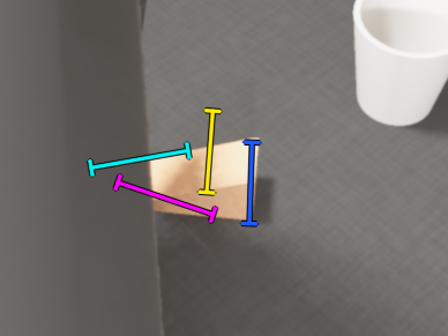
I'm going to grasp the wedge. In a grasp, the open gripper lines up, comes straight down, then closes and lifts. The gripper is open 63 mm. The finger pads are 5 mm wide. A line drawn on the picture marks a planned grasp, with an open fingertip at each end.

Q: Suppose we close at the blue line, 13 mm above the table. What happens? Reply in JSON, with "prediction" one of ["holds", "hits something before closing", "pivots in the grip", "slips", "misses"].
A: {"prediction": "holds"}
